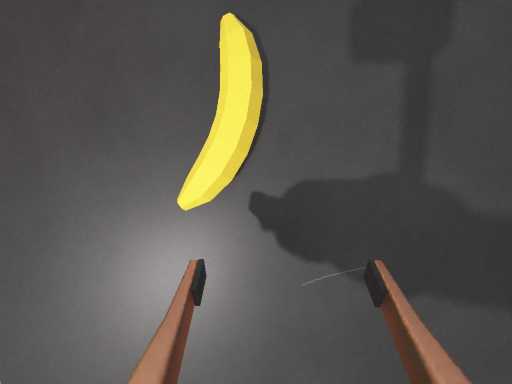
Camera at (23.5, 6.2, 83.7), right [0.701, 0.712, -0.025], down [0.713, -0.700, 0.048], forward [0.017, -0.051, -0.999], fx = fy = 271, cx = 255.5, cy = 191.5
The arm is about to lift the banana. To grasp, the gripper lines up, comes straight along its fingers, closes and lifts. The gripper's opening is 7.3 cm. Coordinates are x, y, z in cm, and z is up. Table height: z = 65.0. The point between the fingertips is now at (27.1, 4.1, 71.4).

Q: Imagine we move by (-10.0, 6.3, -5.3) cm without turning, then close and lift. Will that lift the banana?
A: Yes.
